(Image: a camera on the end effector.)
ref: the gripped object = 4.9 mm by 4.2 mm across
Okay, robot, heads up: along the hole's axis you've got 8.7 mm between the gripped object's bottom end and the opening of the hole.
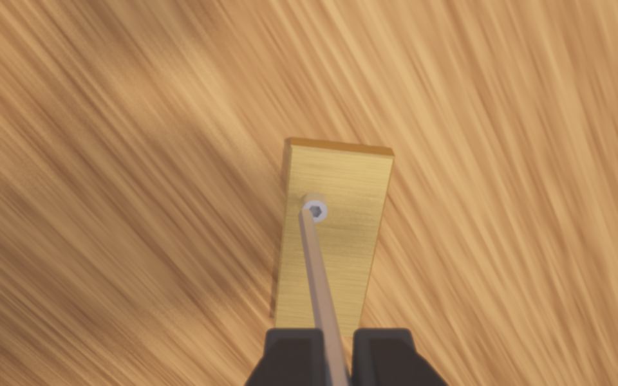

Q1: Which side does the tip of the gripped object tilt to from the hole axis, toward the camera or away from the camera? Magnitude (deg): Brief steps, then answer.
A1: Tip at [305, 214]
50 mm back along its center line: [322, 306]
If it were straight, that would be at [298, 320]
The difference has a component of 14.1 px toward the camera
At about 3.48 px/mm, that's 14.1 / 3.48 = 4.1 mm
Its tail end leans asin(4.1 / 50) = 5° that way, so its tip points away from the camera
Answer: Away, 5°

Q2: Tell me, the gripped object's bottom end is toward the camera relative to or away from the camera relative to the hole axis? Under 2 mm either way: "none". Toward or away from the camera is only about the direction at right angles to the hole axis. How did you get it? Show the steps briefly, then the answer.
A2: Tip at [305, 214], hole at [314, 211]
Gap along the axis ≈ 8.7 mm
Pushed straight in, it lands at [305, 202]
Its miss has a component of 8.7 px toward the camera
Scale that way ≈ 2.53 px/mm
Offset = 8.7 / 2.53 = 3.4 mm
Answer: Toward

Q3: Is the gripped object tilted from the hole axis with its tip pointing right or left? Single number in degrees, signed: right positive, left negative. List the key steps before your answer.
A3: Tip at [305, 214]
50 mm back along its center line: [322, 306]
If it were straight, that would be at [298, 320]
The difference has a component of 24.0 px right
At about 4.48 px/mm, that's 24.0 / 4.48 = 5.4 mm
Its tail end leans asin(5.4 / 50) = 6° that way, so its tip points left
Answer: -6

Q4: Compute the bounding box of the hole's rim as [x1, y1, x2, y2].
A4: [307, 205, 321, 217]

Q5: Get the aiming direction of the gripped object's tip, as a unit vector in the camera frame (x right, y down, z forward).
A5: [-0.09, -0.37, 0.92]

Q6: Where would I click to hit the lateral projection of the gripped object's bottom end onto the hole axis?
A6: [314, 223]

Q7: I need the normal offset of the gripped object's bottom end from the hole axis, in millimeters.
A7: 4.7 mm
